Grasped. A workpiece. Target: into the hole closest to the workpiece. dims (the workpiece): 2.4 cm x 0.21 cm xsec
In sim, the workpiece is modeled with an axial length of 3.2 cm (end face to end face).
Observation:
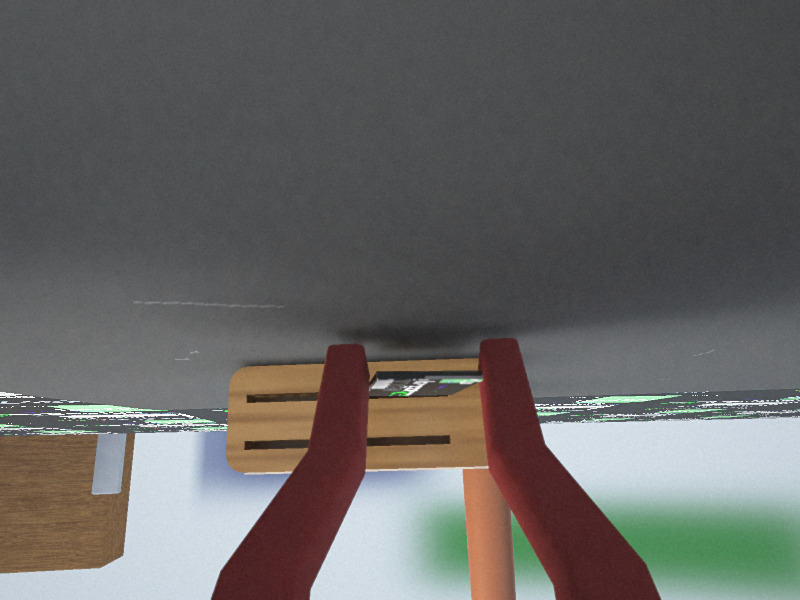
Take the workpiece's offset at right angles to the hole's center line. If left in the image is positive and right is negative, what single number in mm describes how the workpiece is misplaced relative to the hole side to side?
-1.2 mm

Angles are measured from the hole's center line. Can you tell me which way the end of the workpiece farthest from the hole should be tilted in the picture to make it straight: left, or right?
Left

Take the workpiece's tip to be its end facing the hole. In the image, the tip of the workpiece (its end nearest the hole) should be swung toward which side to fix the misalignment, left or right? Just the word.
right

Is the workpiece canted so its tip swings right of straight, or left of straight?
Left
